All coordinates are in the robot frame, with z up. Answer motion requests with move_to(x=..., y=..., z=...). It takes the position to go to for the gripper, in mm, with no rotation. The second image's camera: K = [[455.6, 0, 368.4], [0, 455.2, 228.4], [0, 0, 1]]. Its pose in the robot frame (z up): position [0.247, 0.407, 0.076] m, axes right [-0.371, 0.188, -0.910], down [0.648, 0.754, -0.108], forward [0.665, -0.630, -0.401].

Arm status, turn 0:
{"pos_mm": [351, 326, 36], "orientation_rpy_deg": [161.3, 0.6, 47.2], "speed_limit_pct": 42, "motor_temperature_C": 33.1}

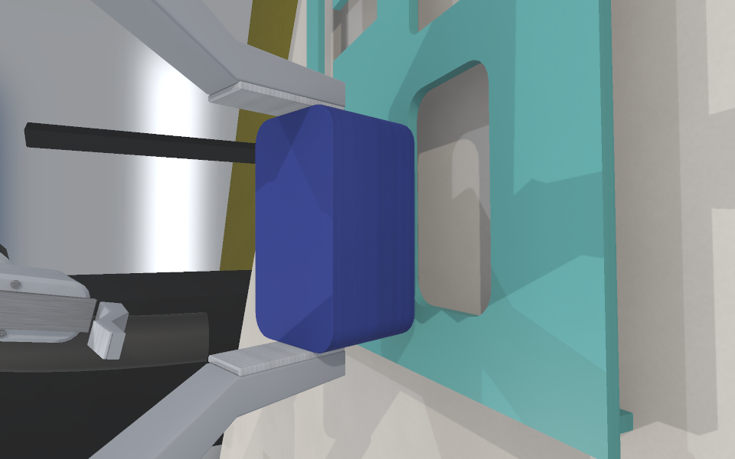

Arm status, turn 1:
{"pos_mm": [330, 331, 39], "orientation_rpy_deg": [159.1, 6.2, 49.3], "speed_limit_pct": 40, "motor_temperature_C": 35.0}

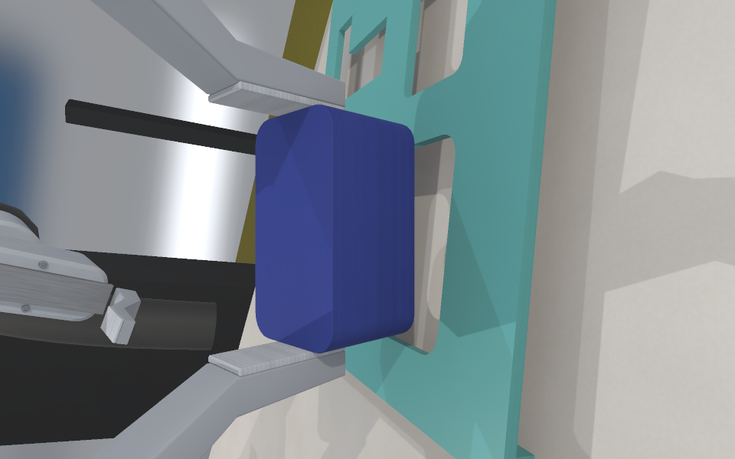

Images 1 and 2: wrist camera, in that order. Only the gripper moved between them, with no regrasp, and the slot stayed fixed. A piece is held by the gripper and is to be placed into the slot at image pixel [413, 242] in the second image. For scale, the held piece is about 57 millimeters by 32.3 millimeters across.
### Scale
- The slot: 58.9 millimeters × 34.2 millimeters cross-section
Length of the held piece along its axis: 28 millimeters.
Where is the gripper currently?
[330, 331, 39]
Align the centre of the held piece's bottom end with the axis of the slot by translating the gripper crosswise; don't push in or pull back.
move_to(x=328, y=337, z=39)
